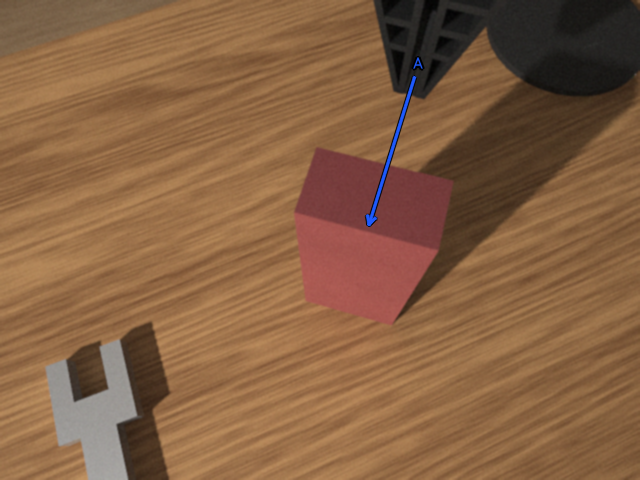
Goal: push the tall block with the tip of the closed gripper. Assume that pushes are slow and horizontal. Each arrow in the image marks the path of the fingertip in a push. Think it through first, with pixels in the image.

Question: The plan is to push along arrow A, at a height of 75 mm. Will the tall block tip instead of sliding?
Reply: Center of mass: (361, 255)
Path: (414, 77) to (369, 224)
The push is 75 mm up, and the edge of the base is 10 mm past the center of mass.
Tipping takes table friction over about 0.1, and most tables have more.
Answer: Yes
